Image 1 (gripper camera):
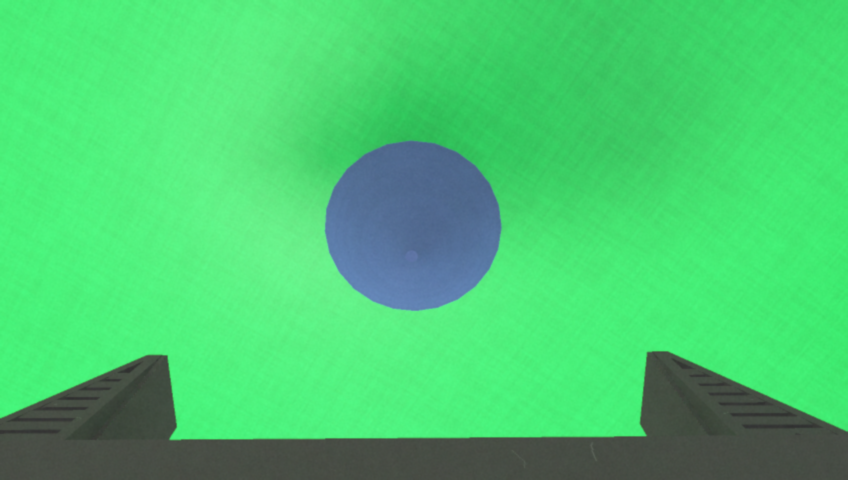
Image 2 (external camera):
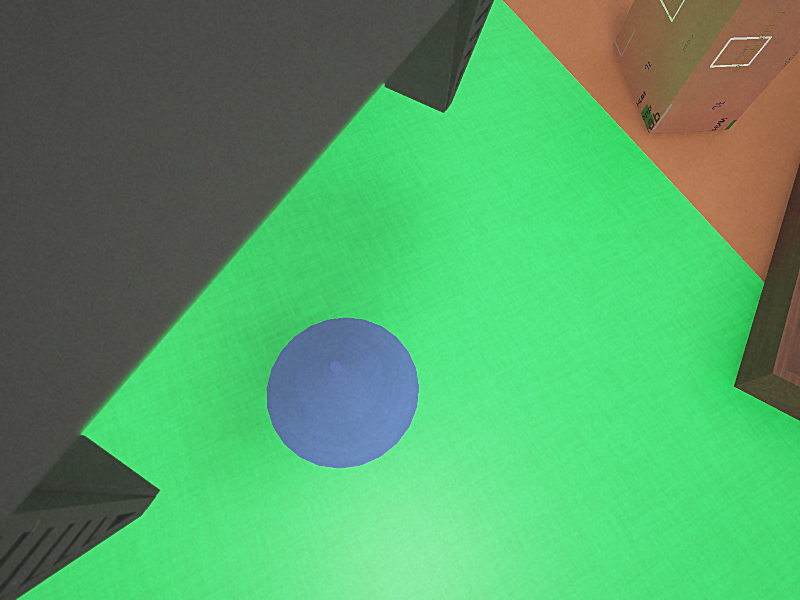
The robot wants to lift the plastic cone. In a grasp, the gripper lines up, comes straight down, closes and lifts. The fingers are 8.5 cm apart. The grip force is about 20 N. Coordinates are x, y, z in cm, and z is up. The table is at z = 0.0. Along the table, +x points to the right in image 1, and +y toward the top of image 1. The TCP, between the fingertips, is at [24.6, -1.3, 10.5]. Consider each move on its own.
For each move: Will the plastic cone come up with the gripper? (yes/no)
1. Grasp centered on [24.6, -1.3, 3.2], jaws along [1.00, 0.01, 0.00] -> no
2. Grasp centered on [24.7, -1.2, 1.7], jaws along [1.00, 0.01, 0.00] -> no
